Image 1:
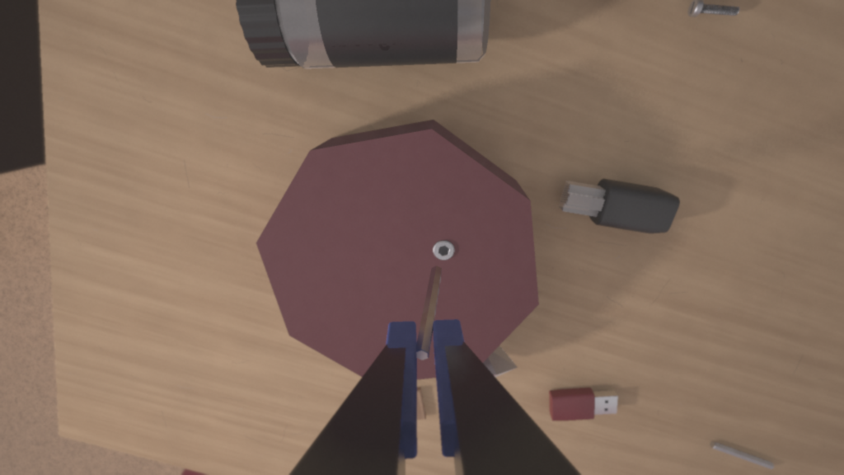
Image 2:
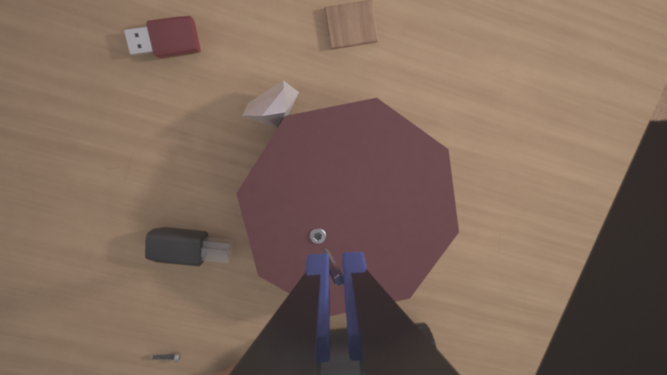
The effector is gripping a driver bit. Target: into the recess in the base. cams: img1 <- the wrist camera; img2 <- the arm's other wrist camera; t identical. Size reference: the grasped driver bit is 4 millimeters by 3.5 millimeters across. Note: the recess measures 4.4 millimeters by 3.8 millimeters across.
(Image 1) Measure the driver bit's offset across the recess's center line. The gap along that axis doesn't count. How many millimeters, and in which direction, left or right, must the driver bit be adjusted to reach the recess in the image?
2.5 mm, right

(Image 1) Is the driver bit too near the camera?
Yes

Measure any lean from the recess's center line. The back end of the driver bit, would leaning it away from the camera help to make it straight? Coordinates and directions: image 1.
No

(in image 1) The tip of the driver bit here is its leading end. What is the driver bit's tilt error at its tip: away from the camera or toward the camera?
The tip is off by 8° toward the camera.

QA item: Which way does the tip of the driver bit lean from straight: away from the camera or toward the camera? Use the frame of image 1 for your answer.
The tip leans 8° toward the camera.

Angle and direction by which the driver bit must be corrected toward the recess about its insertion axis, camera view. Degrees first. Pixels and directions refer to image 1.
15° clockwise

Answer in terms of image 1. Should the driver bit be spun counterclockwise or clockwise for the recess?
Clockwise

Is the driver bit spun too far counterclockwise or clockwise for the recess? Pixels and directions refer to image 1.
Counterclockwise

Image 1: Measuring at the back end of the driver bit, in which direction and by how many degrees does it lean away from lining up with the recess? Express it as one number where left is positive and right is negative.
+5°
